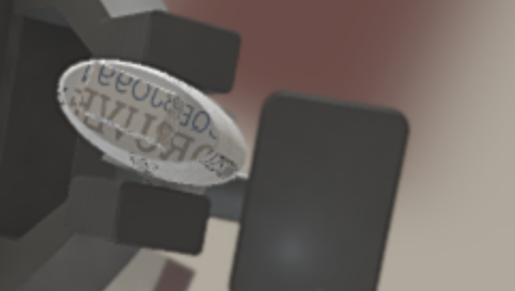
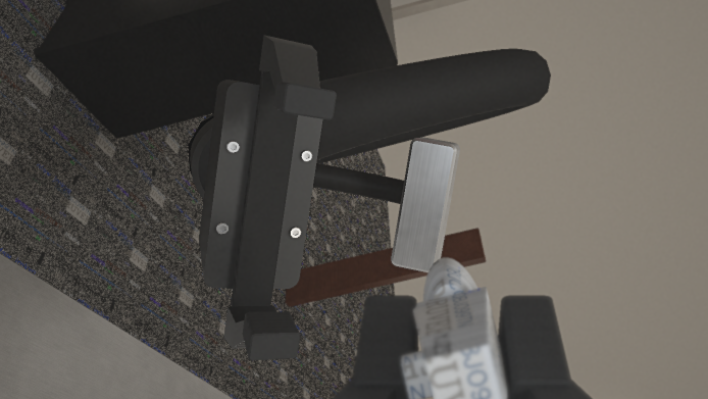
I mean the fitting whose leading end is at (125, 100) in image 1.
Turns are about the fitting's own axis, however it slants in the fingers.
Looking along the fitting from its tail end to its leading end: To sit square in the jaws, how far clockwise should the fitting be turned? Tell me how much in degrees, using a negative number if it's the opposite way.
+13
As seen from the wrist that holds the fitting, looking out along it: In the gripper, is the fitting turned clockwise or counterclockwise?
counterclockwise
